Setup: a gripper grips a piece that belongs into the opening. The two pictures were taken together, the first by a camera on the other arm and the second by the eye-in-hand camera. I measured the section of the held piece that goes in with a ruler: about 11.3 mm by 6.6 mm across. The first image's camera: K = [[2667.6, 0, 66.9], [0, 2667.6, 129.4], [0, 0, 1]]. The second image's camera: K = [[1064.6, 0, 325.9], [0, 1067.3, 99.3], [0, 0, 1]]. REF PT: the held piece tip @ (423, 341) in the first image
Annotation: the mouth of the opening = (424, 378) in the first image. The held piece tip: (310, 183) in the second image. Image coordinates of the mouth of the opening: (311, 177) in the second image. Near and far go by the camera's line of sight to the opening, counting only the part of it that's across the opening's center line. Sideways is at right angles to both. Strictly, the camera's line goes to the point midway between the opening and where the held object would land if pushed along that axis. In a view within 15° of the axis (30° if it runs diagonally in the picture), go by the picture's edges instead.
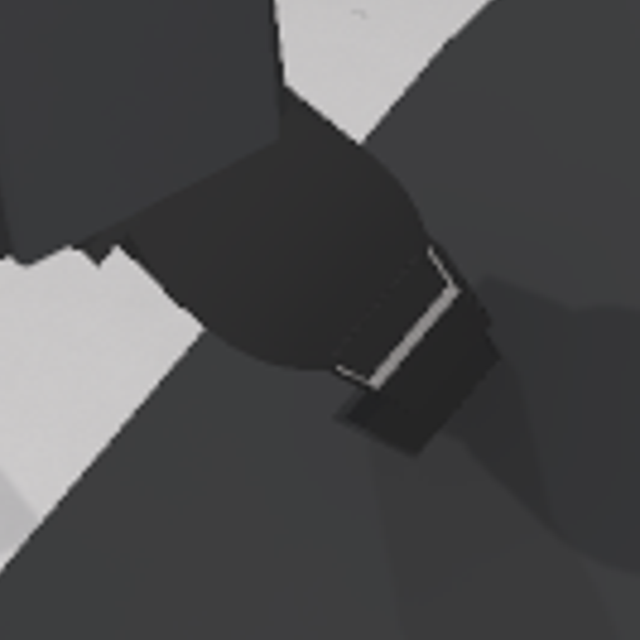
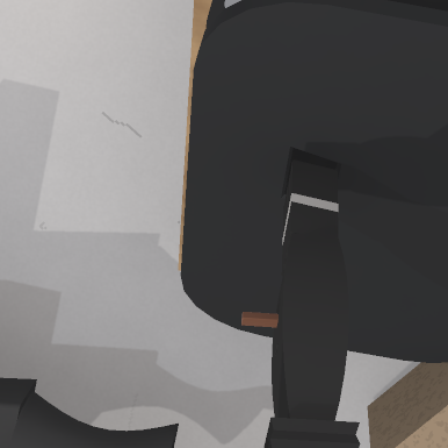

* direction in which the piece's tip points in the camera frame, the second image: [0.00, -0.76, 0.65]
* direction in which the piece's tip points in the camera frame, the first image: [0.53, 0.39, 0.76]
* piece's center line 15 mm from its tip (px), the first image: (321, 262)
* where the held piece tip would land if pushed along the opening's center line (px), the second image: (313, 169)
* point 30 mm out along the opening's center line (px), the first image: (174, 185)
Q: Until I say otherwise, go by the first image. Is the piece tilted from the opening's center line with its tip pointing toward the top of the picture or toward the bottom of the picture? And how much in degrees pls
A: 0 deg
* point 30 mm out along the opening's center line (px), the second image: (281, 365)
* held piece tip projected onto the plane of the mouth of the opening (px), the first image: (442, 356)
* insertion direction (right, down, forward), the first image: [0.59, 0.45, 0.67]
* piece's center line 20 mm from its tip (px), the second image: (309, 308)
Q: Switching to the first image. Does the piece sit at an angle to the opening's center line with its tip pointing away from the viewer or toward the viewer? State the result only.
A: away
